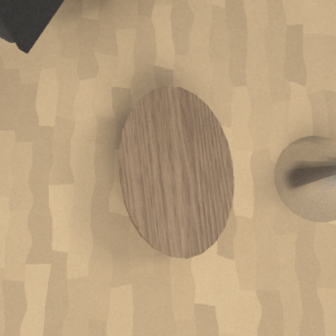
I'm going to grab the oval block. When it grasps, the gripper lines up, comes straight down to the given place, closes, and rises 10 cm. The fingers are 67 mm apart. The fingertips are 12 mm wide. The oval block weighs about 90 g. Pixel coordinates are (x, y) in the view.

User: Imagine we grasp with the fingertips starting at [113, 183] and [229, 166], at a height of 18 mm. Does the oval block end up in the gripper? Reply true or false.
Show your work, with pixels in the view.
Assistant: Way in: clear.
The fingers overlap it by 16 mm from their tips.
Width at the pads: 59 mm
Once gripped, the pads press on it head-on.
Weight: about 90 g
Center of mass: [172, 174], 1 mm horizontally from the middle of where it's gripped
The pads can hold that.
Answer: true
